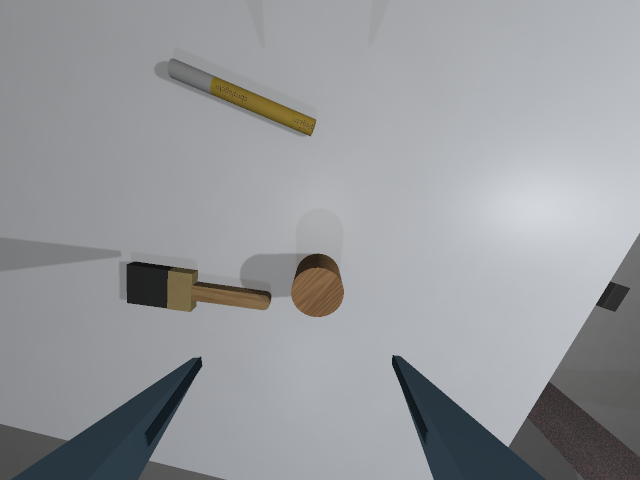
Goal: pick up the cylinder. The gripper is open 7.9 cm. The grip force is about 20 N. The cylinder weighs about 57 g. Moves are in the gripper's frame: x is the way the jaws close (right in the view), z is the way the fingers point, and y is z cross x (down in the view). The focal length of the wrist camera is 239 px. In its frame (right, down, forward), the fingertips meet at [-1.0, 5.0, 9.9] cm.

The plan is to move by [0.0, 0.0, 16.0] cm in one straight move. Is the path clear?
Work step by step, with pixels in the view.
Path of the gripper's tip: [297, 360] to [310, 256]
Height above the table: 17.2 cm to 1.1 cm
Nothing is in the way.
Answer: Yes.

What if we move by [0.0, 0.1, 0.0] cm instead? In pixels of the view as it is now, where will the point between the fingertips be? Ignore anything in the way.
[297, 361]

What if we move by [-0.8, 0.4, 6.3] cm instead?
[293, 300]

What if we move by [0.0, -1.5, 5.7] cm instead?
[304, 277]

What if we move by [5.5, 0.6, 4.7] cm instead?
[393, 315]
